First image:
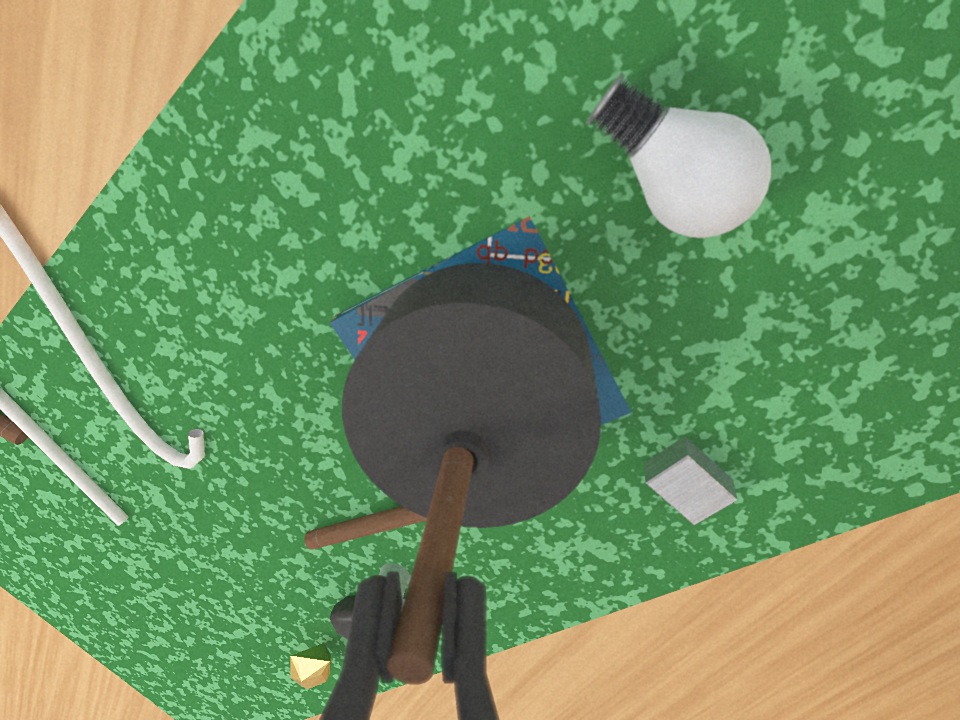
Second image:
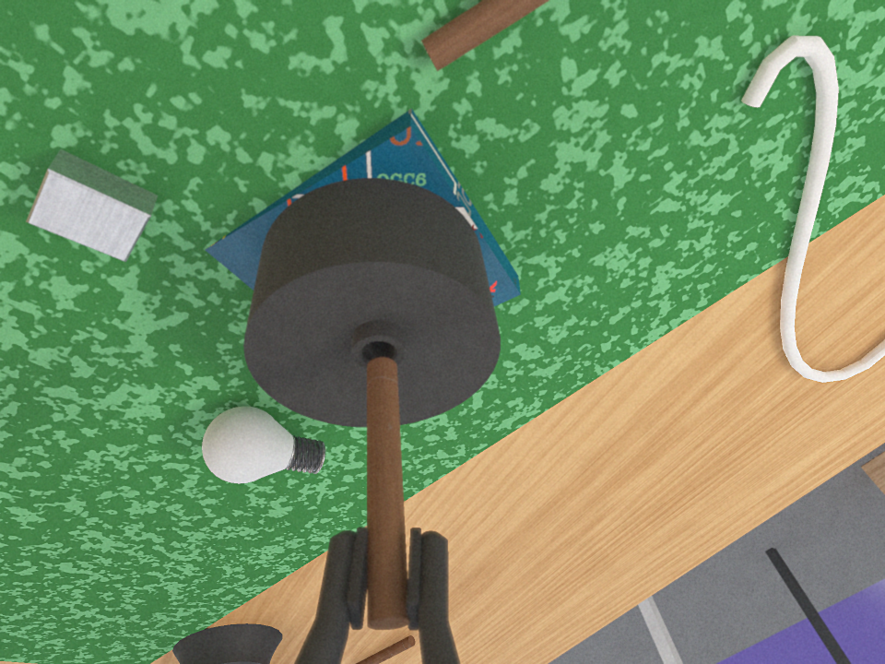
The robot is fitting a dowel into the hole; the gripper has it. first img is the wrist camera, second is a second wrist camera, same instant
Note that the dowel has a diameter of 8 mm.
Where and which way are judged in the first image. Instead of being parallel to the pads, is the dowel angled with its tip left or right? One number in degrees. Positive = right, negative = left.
6
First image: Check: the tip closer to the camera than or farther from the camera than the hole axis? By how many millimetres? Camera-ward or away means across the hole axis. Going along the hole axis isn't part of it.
closer, 2.6 mm
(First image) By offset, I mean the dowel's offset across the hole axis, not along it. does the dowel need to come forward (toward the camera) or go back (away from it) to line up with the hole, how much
back, 2.6 mm
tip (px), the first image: [458, 459]
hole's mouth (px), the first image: [461, 463]
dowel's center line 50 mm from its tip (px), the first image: [423, 611]
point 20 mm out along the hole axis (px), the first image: [451, 511]
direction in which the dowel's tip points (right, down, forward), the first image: [0.10, -0.42, 0.90]
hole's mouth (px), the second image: [378, 353]
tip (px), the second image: [381, 367]
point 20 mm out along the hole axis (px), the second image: [379, 417]
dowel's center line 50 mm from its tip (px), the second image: [386, 557]
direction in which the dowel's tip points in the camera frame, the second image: [-0.09, -0.74, 0.67]
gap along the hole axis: 2.4 mm
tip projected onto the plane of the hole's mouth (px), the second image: [381, 360]
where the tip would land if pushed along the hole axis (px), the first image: [459, 454]
